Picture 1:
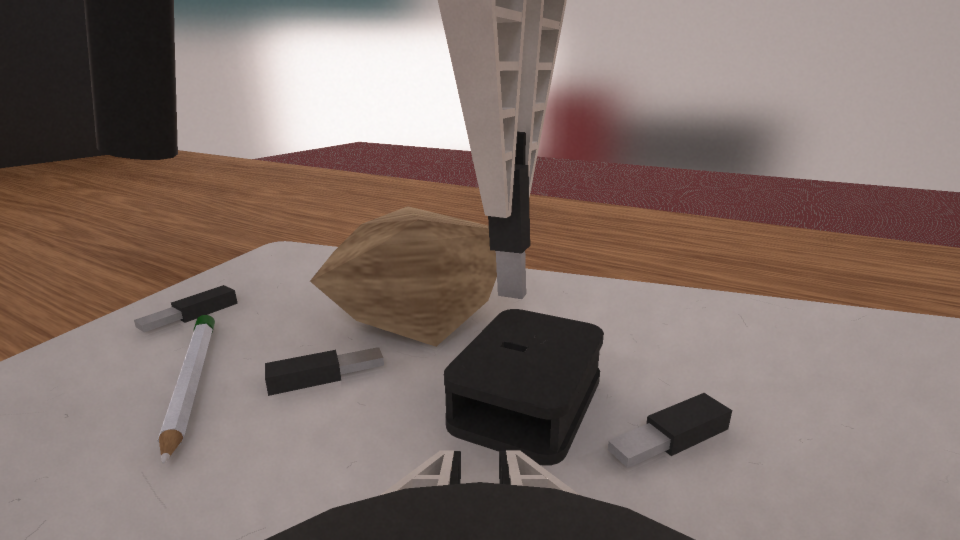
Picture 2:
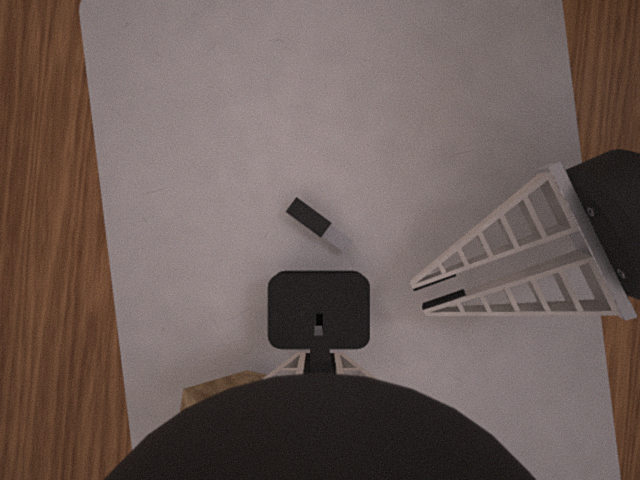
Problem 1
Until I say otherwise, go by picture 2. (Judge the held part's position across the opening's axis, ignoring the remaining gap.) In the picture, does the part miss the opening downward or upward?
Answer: It misses downward in the picture.
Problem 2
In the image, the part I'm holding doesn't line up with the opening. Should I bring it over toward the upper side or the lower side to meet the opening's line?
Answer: upper
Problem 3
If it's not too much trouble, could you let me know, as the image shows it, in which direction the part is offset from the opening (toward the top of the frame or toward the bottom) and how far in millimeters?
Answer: Toward the bottom of the frame, 1 mm
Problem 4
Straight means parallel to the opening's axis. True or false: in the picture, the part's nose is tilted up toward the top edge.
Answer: True
